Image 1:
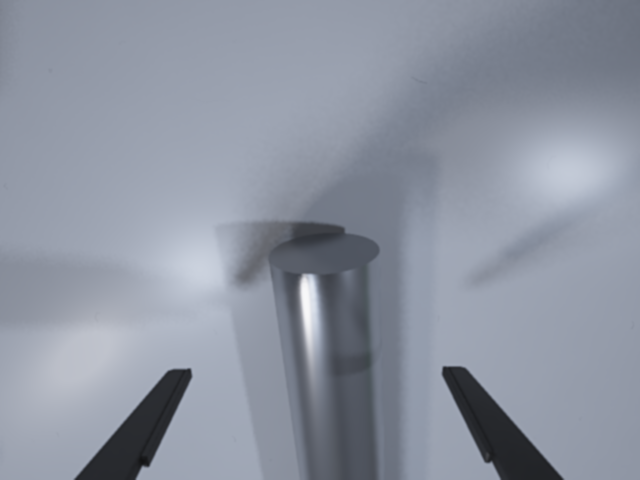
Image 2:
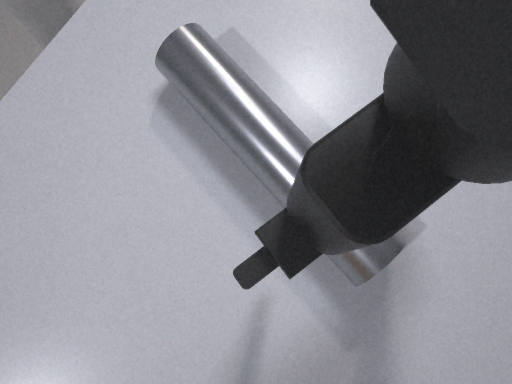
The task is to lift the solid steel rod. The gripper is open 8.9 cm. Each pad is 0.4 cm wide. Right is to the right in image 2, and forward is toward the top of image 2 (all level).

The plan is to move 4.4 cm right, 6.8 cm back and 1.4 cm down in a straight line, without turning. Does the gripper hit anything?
No
